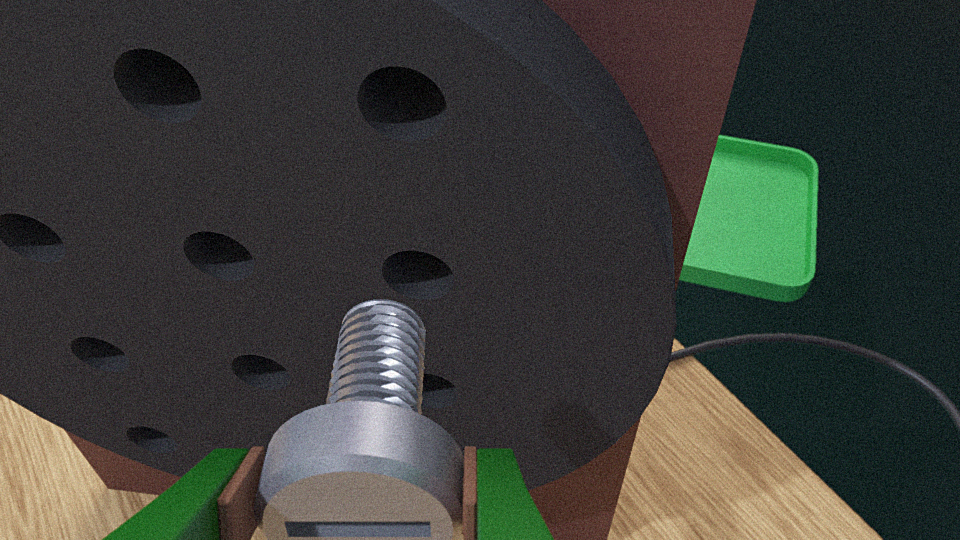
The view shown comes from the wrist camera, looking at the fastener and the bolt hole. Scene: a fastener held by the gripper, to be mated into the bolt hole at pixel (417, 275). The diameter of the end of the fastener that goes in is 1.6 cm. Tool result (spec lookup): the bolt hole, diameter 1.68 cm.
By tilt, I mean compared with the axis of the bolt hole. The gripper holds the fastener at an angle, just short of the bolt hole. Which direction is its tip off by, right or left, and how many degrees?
Left, 6 degrees

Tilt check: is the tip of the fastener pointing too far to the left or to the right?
left

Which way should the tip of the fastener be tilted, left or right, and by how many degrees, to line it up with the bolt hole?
Right, 6 degrees

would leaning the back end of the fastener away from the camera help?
yes

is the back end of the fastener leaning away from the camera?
no

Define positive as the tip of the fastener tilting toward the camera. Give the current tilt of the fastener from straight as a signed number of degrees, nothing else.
-10

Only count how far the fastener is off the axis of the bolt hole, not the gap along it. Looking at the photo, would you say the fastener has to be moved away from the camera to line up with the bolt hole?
Yes

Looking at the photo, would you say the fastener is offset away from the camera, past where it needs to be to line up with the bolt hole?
No

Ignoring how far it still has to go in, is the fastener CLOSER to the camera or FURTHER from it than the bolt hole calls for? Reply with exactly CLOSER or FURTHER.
CLOSER

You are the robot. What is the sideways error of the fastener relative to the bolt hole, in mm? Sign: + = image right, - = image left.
-4.1 mm

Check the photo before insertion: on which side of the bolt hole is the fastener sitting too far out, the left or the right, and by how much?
The left, 4.1 mm
